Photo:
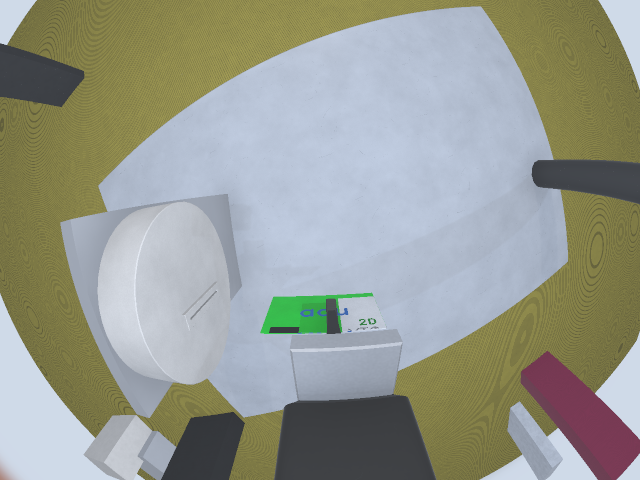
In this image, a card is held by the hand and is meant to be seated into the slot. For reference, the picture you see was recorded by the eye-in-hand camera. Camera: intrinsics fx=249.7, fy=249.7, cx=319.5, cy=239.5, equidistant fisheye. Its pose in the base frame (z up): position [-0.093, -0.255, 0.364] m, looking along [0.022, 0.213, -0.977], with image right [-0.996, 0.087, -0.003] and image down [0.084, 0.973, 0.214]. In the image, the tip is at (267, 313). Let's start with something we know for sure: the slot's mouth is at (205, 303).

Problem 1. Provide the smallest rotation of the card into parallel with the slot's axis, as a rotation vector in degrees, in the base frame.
[0, 0, 2]
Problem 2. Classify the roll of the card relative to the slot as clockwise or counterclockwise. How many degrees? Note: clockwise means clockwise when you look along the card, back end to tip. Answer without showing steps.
counterclockwise, 2 degrees
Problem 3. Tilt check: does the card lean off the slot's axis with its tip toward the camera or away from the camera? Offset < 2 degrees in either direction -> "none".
none
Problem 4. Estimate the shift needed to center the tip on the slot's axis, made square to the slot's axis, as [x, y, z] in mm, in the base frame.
[0.0, -8.9, -1.7]
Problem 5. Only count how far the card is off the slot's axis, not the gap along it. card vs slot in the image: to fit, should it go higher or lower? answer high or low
high
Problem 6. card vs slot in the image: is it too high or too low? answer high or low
low
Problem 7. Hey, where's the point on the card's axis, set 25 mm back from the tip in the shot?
(299, 312)
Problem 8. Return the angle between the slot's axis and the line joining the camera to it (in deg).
62 degrees
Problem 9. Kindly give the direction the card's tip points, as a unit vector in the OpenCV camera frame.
[-1.00, 0.04, 0.01]
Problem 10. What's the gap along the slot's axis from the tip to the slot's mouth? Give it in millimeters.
52.5 mm
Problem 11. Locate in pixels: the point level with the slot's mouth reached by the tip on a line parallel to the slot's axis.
(207, 313)
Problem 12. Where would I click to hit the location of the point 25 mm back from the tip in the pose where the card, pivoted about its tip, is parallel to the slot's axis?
(299, 311)
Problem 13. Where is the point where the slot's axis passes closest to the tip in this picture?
(265, 301)
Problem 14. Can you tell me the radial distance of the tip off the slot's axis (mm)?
9.1 mm
